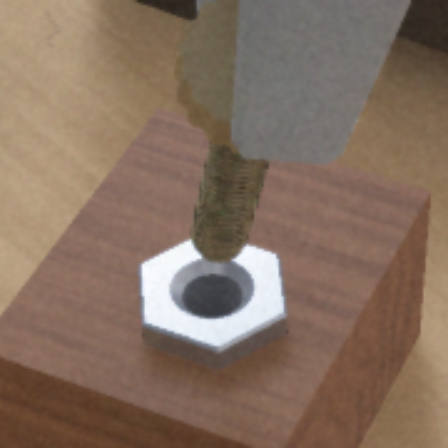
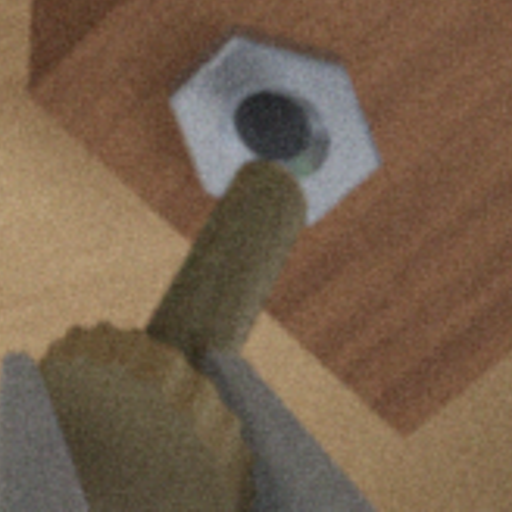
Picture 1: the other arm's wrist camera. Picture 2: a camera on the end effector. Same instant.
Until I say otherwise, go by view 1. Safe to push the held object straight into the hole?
No. Swing the held object's tail end 7° left and 20° away from the camera, pivoting on its tip. Move the held object 0.9 mm left and 1.0 mm away from the camera. Then guide it straight in.
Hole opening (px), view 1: [212, 287]
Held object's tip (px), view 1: [218, 238]
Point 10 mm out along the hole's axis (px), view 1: [209, 220]
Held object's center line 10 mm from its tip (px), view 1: [229, 194]
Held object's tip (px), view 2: [272, 191]
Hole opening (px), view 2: [274, 133]
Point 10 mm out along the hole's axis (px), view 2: [290, 197]
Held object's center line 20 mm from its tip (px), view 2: [198, 329]
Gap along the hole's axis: 8.4 mm
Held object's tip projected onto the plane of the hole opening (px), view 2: [259, 138]
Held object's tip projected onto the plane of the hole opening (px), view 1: [220, 294]
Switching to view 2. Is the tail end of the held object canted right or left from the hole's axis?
Left
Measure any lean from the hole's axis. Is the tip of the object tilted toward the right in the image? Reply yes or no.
yes
